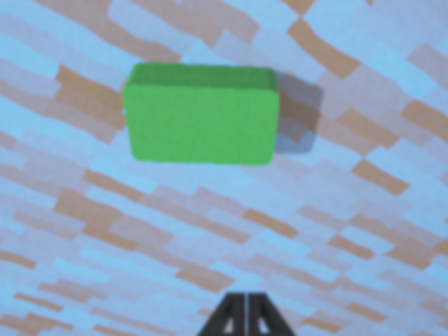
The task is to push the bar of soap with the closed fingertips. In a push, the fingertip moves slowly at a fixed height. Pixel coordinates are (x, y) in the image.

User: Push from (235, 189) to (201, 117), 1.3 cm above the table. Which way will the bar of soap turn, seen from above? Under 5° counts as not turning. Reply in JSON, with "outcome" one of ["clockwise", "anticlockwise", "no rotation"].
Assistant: {"outcome": "no rotation"}
